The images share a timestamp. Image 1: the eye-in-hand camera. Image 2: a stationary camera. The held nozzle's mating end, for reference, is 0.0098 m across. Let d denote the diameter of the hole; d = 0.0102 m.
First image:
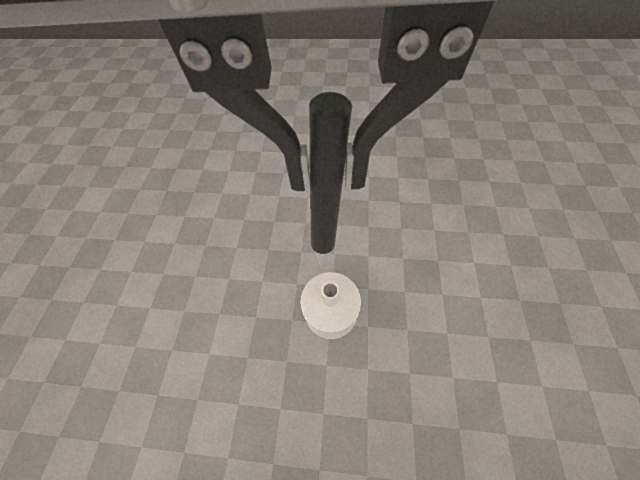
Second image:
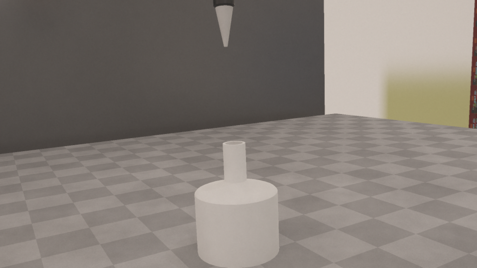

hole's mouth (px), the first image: x=330, y=290
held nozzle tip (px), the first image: x=321, y=264
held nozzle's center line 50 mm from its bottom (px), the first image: x=324, y=206
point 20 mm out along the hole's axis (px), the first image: x=329, y=281
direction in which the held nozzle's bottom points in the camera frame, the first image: [-0.02, 0.56, 0.83]
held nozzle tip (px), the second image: x=225, y=46
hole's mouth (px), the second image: x=233, y=143
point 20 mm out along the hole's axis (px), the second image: x=232, y=108
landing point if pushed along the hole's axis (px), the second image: x=230, y=144
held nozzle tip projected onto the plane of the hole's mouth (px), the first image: x=324, y=293
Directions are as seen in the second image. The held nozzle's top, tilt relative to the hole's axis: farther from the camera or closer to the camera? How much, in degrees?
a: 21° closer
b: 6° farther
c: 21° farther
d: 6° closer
b
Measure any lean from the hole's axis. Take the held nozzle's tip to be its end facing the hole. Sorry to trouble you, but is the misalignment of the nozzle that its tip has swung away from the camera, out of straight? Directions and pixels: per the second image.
No
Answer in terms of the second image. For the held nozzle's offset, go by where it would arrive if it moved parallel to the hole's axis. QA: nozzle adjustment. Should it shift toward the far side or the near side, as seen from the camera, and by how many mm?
Far side, 4.2 mm
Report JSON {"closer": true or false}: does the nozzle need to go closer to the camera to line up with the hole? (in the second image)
{"closer": false}
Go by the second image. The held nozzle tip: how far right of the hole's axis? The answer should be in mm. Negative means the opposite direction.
-2.2
